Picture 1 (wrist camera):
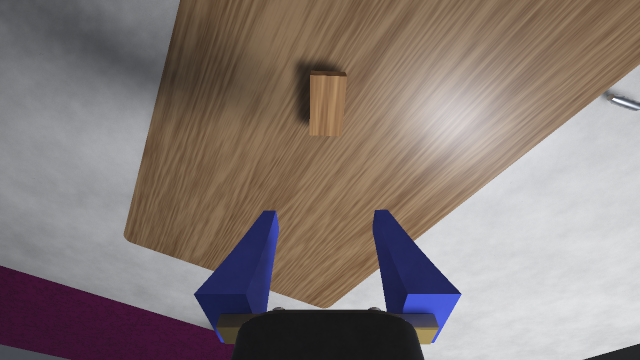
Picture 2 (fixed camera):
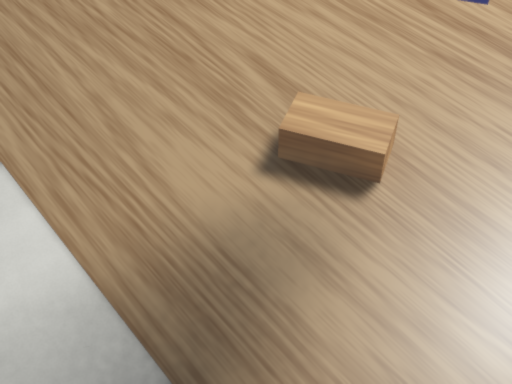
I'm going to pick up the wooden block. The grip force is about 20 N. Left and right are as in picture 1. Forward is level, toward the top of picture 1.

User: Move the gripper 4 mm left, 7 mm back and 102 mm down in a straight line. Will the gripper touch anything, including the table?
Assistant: No
